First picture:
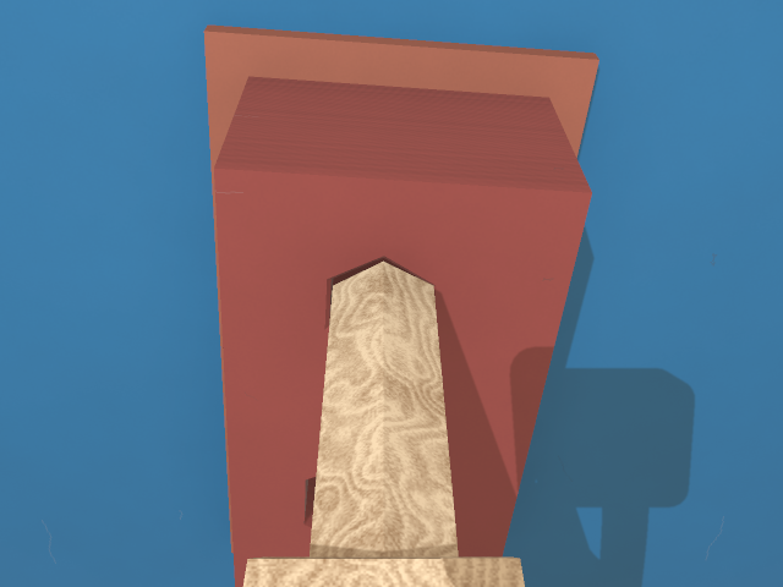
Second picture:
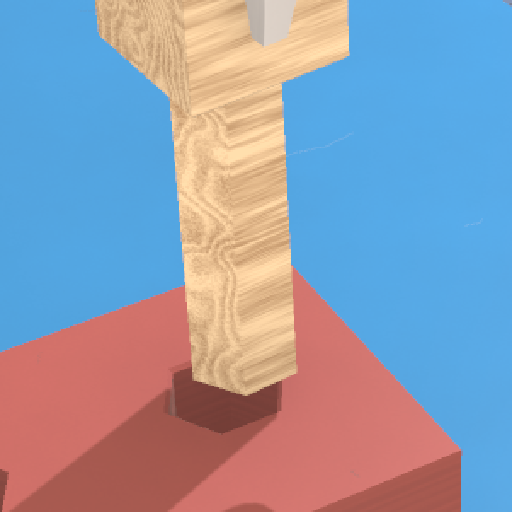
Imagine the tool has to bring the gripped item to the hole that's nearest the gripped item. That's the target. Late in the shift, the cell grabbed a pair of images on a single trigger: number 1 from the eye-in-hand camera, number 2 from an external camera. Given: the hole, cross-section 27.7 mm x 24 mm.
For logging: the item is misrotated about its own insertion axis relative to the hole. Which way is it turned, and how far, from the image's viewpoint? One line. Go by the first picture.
counterclockwise 4 degrees
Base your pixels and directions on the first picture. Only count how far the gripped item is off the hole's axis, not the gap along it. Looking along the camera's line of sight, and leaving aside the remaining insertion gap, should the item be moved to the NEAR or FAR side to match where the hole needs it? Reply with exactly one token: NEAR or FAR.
FAR
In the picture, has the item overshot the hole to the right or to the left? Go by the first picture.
It has overshot to the right.
